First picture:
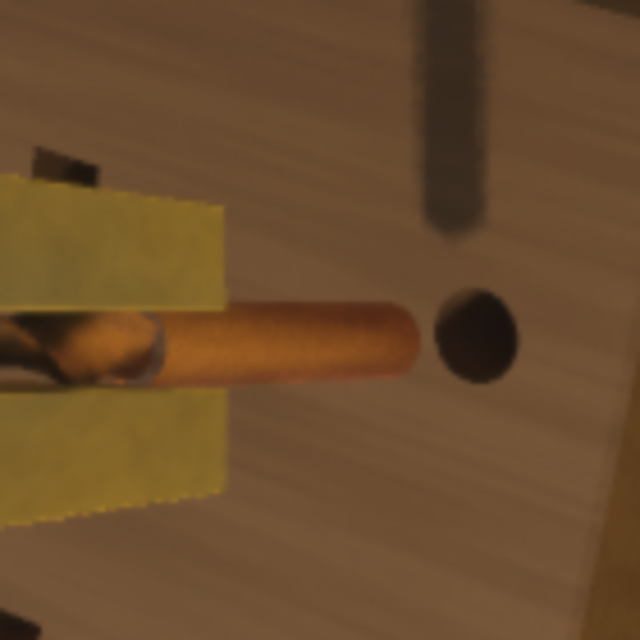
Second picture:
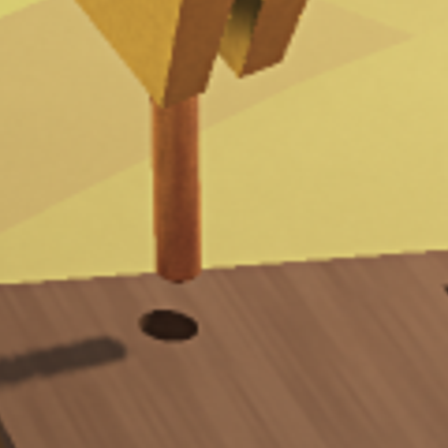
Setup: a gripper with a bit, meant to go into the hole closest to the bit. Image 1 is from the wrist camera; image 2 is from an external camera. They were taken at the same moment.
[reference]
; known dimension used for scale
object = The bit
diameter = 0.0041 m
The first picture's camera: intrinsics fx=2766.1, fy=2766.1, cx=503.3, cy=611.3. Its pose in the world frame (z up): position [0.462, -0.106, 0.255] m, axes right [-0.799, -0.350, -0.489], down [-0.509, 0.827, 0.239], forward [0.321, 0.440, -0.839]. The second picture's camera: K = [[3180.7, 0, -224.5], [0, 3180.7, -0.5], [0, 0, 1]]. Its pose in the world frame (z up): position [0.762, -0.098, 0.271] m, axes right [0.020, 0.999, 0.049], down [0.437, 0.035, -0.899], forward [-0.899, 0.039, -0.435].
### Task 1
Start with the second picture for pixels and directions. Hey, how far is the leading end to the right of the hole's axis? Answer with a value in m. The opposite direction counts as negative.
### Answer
0.0003
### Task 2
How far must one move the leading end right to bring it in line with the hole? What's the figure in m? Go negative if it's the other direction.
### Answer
-0.0003
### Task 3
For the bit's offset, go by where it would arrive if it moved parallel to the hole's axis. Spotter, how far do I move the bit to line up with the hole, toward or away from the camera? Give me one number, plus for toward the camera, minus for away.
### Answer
-1.6 mm
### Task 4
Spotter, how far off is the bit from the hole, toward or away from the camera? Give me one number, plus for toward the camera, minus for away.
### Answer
+1.6 mm
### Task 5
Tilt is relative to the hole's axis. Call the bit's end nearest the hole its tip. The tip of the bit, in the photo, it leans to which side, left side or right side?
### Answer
right
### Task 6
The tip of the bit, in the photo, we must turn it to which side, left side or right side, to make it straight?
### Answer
left
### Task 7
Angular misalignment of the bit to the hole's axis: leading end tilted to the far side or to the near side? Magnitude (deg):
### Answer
Far side, 5.3 degrees
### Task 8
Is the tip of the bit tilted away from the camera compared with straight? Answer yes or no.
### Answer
yes
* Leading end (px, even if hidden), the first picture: (391,340)
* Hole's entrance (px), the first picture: (476,336)
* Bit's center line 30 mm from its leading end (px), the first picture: (35,346)
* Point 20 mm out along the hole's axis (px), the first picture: (275,399)
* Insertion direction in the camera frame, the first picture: [0.49, -0.24, 0.84]
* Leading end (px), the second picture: (178,272)
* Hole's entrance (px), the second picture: (168,325)
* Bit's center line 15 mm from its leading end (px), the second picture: (175,127)
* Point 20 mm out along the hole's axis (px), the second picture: (192,127)
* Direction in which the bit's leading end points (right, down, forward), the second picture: [0.08, 0.86, 0.50]
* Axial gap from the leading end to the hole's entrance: 0.0065 m
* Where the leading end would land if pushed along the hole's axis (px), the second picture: (170,335)
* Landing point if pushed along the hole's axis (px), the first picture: (452,322)
